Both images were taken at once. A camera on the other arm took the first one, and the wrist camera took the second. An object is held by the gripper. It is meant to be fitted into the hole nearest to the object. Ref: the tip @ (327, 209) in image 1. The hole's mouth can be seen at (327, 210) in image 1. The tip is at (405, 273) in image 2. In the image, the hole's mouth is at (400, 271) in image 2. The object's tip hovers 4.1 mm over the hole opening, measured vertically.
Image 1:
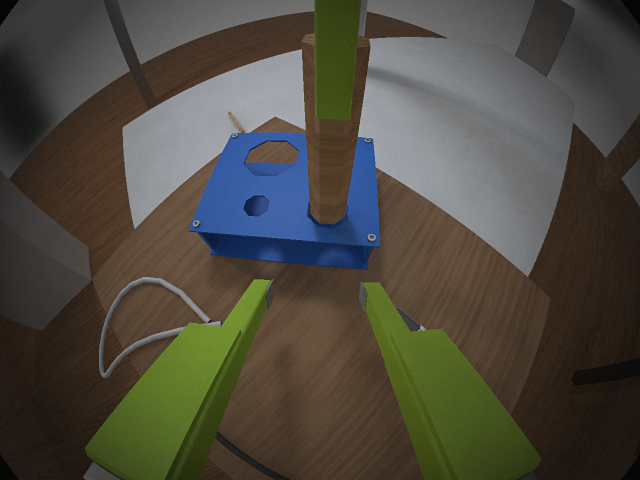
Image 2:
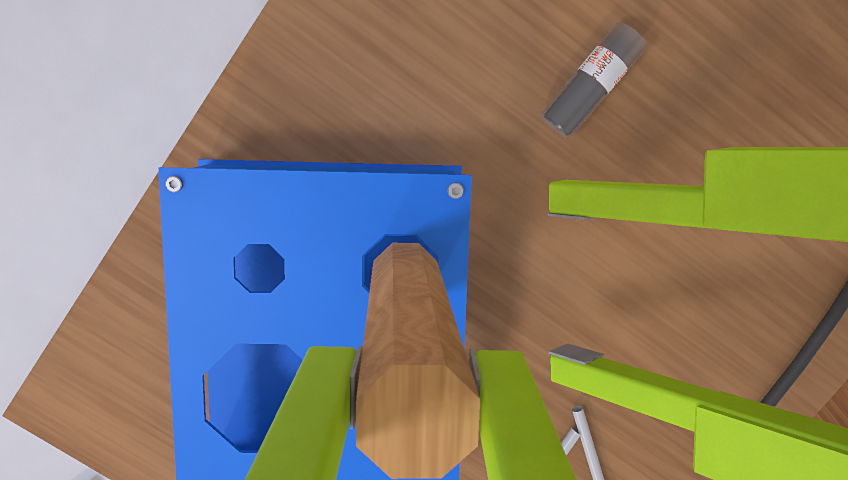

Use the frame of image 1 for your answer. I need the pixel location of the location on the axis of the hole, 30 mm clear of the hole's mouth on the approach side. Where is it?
(329, 181)
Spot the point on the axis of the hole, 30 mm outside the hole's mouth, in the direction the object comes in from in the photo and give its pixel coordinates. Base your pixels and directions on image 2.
(398, 295)
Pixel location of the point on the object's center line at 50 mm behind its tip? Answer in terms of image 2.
(409, 319)
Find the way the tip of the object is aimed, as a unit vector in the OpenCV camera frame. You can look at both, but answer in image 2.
[-0.05, -0.20, 0.98]
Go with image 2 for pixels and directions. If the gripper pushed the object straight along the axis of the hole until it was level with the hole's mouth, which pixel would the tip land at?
(405, 271)
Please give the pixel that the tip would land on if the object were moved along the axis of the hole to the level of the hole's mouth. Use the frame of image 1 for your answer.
(327, 212)
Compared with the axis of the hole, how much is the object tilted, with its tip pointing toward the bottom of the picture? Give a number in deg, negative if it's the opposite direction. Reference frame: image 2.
0
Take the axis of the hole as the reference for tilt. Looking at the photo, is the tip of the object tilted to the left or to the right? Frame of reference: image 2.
To the left.
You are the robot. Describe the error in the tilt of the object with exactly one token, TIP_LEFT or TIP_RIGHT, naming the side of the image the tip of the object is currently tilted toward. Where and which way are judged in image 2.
TIP_LEFT
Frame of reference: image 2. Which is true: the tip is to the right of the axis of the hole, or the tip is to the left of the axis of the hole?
Right
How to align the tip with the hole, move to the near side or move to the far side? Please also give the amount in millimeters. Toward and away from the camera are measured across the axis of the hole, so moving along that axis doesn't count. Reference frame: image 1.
Far side, 2 mm
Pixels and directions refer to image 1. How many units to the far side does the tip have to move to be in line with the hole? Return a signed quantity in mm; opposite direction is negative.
2
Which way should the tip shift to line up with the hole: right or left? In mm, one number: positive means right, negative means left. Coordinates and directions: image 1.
0
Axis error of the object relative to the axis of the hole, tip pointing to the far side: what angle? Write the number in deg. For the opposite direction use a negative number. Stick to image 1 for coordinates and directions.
2
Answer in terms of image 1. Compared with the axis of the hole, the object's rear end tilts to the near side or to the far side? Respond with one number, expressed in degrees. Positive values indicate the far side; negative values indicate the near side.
-2
